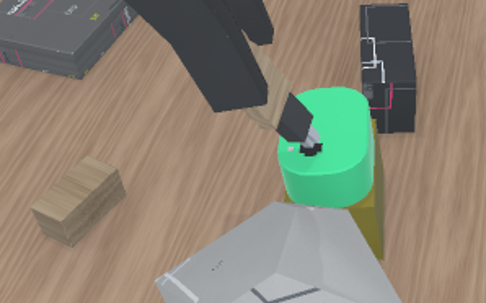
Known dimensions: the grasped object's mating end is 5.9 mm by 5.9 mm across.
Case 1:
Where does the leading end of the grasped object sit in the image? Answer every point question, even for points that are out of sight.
(312, 139)

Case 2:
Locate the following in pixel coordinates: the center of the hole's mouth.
(310, 148)

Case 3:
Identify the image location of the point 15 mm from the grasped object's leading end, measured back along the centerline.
(286, 114)

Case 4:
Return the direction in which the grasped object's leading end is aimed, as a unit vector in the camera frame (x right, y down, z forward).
[0.46, 0.43, 0.78]

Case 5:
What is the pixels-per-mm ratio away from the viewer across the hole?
2.2

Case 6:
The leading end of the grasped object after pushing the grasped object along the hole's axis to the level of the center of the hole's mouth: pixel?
(314, 149)

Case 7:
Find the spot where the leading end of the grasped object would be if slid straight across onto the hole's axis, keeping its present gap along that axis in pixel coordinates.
(308, 138)

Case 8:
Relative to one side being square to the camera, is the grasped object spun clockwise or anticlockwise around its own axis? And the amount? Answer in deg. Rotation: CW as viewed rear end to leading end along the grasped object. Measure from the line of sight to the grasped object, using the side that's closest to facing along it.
Unclear from this view: probably between 15.0° anticlockwise and 45.0° anticlockwise. I'd look again from closer, or from another side.

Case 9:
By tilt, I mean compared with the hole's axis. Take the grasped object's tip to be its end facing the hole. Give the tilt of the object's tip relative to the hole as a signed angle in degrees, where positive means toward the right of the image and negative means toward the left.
+22.8°

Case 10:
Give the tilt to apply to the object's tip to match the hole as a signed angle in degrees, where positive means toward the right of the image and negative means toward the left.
-22.8°

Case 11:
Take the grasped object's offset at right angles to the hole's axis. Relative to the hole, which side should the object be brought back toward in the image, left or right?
Left

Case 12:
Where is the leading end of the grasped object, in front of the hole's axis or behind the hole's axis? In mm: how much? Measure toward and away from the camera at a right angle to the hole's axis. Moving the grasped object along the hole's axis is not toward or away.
0.9 mm in front

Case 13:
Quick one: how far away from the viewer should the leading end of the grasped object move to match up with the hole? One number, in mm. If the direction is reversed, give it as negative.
0.9

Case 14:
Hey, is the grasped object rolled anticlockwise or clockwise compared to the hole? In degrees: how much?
Hard to tell from this view: probably between 34.0° clockwise and 3.0° clockwise. A closer look or another angle would help.

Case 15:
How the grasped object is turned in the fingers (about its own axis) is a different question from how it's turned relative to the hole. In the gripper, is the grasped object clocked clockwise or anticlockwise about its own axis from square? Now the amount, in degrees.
Unclear from this view: probably between 40.0° clockwise and 9.0° clockwise. A closer look or another angle would help.

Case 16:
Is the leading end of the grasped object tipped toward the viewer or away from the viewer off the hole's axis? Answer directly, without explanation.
Away

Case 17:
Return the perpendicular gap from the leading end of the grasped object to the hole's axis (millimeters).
1.3
